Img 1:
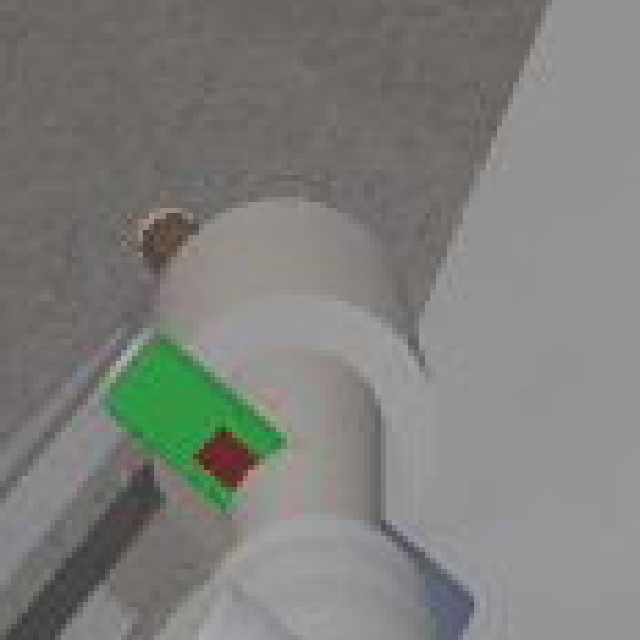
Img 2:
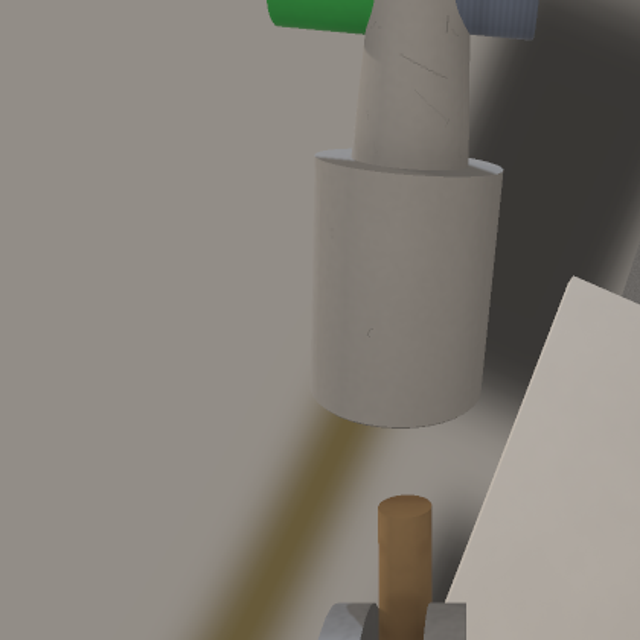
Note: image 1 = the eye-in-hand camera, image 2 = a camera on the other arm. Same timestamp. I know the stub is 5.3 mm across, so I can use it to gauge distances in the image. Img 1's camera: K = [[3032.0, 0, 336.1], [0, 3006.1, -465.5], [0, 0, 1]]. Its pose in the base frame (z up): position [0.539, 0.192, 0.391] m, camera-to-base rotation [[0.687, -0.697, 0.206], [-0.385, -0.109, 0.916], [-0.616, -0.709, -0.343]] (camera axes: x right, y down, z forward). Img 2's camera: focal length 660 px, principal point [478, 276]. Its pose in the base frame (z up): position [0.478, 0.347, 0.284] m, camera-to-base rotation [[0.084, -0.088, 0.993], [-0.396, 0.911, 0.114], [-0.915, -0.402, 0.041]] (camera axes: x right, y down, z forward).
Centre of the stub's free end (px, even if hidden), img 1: [266, 328]
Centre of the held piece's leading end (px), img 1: [282, 323]
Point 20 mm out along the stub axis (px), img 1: [296, 354]
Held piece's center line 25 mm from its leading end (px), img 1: [296, 452]
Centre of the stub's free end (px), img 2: [405, 505]
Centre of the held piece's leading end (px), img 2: [396, 386]
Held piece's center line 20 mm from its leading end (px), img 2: [409, 185]
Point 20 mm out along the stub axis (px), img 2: [404, 305]
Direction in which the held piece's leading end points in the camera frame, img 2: [-0.09, 0.95, 0.29]
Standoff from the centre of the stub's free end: 12 mm
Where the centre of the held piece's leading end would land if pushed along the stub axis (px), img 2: [397, 501]
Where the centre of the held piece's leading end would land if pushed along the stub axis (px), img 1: [265, 309]
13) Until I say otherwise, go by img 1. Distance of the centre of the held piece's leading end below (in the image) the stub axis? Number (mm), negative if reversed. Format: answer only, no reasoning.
-1
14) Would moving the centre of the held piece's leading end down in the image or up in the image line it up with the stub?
Down
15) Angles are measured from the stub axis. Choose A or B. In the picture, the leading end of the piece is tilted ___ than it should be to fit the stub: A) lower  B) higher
B
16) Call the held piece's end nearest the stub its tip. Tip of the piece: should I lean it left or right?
Left.
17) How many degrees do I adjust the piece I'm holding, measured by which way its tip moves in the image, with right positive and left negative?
-3°
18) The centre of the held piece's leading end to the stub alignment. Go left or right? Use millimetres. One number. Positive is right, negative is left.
0
